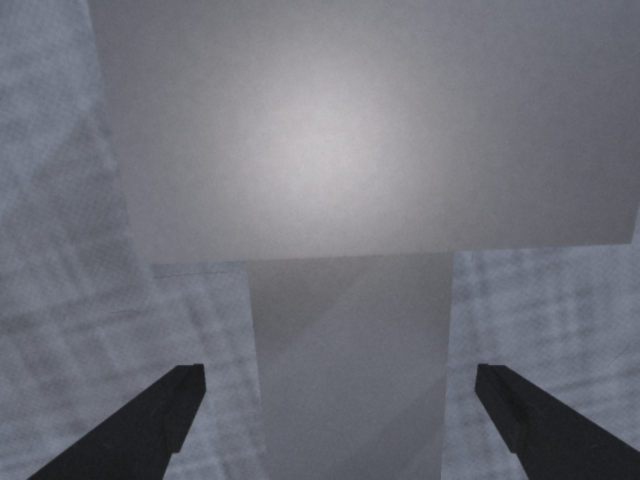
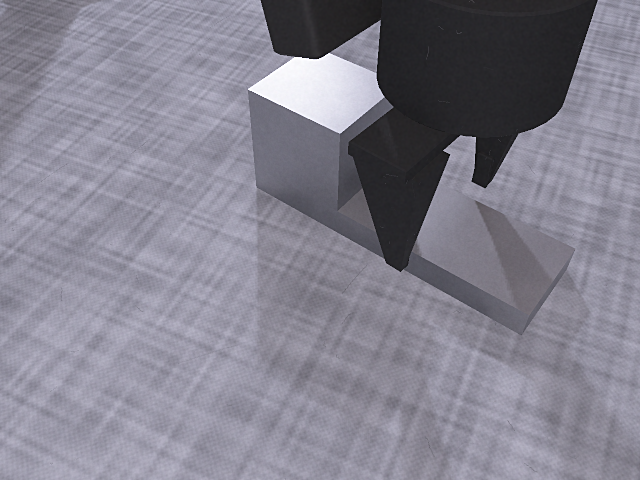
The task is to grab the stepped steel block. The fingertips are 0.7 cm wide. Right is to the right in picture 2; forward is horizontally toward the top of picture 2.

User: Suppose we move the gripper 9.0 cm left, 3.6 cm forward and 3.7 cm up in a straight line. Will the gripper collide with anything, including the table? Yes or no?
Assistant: Yes
